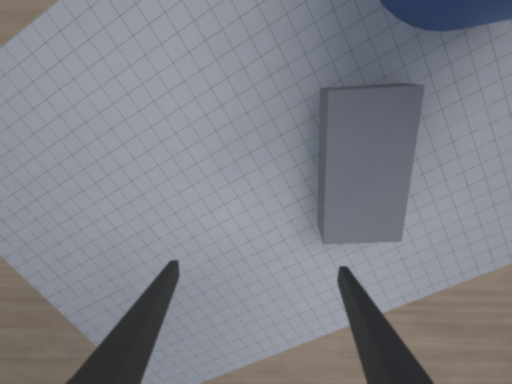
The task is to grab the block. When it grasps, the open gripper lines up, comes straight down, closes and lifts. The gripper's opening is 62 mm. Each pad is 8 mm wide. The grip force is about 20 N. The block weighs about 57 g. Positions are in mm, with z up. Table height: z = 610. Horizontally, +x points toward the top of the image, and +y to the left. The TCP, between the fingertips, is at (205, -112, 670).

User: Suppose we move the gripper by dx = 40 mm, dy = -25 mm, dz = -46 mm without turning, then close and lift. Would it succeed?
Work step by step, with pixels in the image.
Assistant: Open fingertips: (247, 140) and (377, 144)
Their height above the table: 14 mm
Way in: a finger hits the block at (388, 140).
Answer: No

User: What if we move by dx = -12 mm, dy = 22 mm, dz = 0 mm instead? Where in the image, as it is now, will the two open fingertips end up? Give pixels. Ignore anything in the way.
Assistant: (128, 291) and (279, 297)

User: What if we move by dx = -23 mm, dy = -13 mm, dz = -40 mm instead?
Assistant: (227, 257) and (341, 261)

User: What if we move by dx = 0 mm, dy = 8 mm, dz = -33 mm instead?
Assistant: (180, 225) and (305, 229)

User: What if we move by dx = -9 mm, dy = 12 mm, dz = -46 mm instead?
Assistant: (180, 229) and (293, 232)

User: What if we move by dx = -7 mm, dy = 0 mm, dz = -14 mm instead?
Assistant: (189, 261) and (329, 266)

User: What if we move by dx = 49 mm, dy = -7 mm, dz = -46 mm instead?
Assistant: (209, 120) and (341, 123)

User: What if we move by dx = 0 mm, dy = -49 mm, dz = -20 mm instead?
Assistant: (299, 241) and (438, 246)
